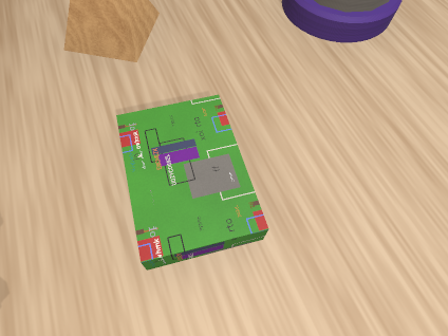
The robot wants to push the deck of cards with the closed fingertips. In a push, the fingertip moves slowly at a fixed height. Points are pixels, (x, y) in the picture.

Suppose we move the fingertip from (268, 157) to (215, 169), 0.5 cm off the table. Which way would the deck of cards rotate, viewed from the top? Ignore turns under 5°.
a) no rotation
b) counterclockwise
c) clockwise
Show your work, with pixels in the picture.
In the picture, it goes mostly left.
The center of mass is at (186, 174).
The push's line passes through the center of mass.
Pushing left, through the center of mass, slides it with almost no turn.
Answer: a
